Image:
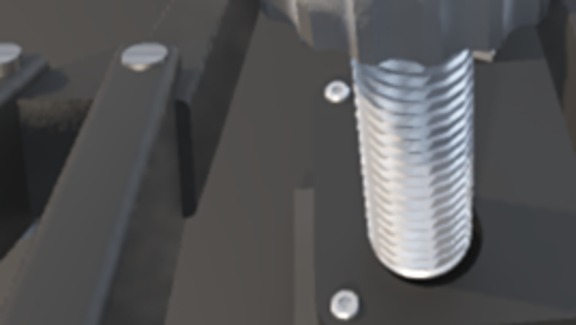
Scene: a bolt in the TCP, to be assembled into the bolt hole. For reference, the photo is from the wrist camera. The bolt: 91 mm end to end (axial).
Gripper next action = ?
Move the bolt 1.4 mm right. Then guide it straight in.

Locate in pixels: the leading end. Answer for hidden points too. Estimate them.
(420, 231)

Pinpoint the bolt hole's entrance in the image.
(427, 233)

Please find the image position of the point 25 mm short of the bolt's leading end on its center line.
(417, 151)

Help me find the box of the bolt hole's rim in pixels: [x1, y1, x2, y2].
[372, 184, 482, 287]

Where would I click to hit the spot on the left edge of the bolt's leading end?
(373, 231)

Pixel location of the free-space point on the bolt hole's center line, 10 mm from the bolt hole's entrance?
(427, 204)

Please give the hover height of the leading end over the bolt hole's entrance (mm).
0.4

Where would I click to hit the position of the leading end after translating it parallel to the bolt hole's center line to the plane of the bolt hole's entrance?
(420, 232)

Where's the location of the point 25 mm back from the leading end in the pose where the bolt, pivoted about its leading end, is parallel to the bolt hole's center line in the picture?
(420, 154)

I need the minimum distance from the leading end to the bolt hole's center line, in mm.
1.4
